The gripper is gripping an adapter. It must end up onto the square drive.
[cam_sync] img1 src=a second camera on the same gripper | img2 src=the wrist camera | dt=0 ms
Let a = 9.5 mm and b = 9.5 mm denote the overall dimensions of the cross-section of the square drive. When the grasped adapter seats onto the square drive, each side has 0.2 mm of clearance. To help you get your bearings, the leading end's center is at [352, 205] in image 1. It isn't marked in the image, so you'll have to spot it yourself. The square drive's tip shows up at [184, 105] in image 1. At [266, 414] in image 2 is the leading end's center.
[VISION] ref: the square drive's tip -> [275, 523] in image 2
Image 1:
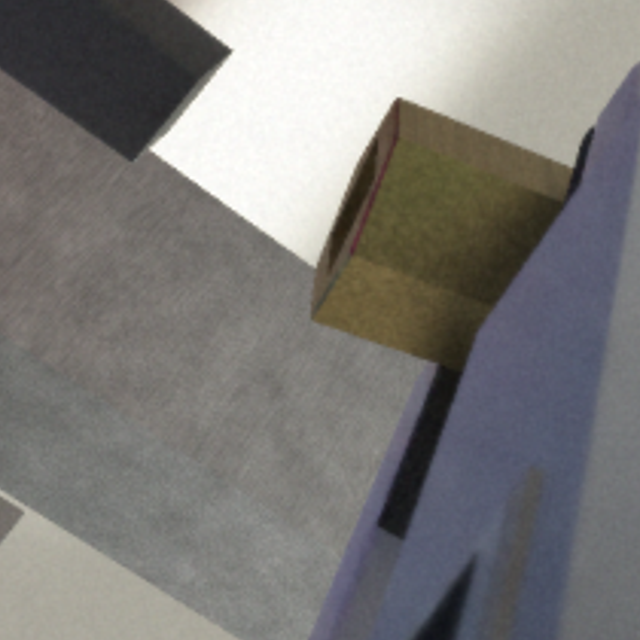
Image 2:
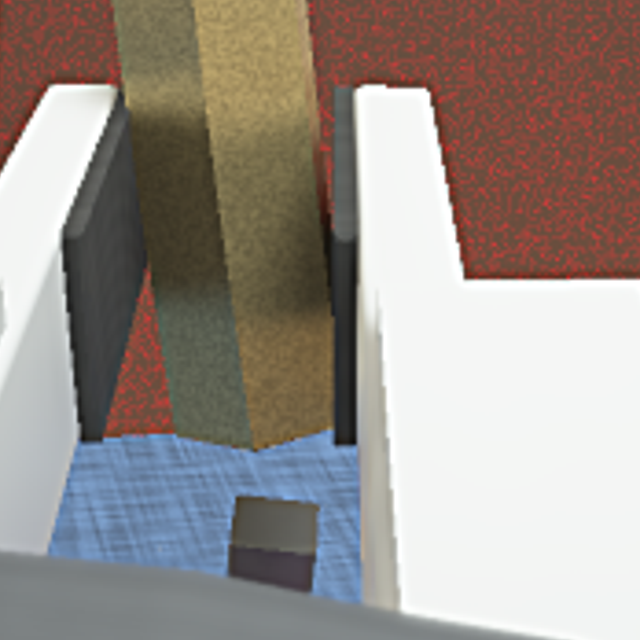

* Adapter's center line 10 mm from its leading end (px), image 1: [466, 248]
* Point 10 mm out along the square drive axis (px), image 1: [288, 182]
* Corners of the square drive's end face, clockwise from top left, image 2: [235, 493], [319, 503], [316, 554], [228, 545]
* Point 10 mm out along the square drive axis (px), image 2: [283, 450]
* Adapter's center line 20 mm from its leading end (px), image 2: [240, 229]
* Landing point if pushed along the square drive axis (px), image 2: [254, 528]
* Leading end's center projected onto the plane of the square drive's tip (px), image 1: [196, 89]
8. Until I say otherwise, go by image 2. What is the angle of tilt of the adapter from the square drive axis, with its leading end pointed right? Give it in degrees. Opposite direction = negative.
13
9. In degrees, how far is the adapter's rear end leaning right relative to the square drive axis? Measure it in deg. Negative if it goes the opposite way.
-13
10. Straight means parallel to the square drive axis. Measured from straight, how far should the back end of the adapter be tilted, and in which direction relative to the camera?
10°, toward the camera
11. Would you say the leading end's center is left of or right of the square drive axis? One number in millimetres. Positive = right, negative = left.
-2.2
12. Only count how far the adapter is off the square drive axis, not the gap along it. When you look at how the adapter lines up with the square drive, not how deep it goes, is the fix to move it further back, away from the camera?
Yes
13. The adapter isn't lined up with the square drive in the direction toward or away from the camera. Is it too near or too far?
Too near
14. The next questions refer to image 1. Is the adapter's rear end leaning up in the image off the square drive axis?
Yes
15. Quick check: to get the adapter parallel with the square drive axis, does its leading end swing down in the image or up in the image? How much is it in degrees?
16° up
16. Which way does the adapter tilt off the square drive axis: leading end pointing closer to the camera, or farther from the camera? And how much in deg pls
4° closer
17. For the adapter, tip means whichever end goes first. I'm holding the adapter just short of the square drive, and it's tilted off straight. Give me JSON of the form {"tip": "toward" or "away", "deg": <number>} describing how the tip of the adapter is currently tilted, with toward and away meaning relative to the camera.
{"tip": "toward", "deg": 4}
